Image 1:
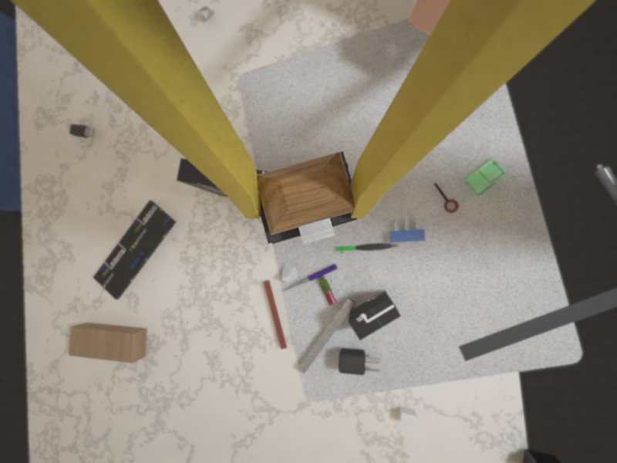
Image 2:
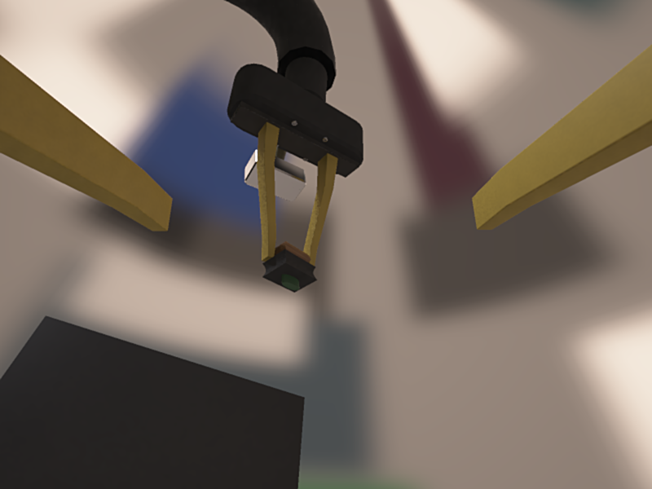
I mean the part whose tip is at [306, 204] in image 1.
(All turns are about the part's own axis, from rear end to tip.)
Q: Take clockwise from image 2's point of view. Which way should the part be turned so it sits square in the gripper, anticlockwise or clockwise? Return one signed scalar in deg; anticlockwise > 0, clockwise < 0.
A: 16

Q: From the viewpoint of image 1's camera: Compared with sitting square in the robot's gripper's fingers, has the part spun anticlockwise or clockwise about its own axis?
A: Anticlockwise

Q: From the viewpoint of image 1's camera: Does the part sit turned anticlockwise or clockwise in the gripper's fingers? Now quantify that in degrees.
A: Anticlockwise, 16 degrees
